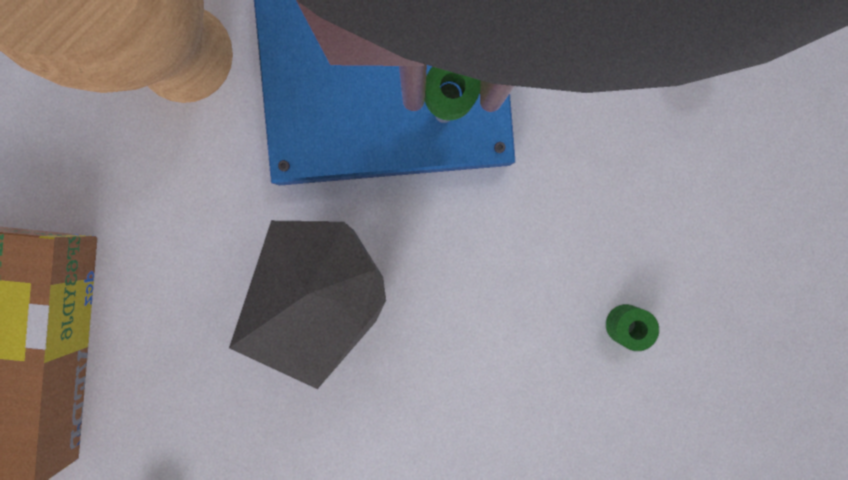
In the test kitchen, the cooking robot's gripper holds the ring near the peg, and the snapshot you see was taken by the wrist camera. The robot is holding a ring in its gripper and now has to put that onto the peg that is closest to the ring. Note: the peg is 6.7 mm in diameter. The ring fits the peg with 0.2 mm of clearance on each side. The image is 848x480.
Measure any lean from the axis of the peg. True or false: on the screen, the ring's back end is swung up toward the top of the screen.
False
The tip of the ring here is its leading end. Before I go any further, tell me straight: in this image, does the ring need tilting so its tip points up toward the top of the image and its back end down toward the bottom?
No
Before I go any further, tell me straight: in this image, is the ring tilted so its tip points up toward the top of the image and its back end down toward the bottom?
Yes
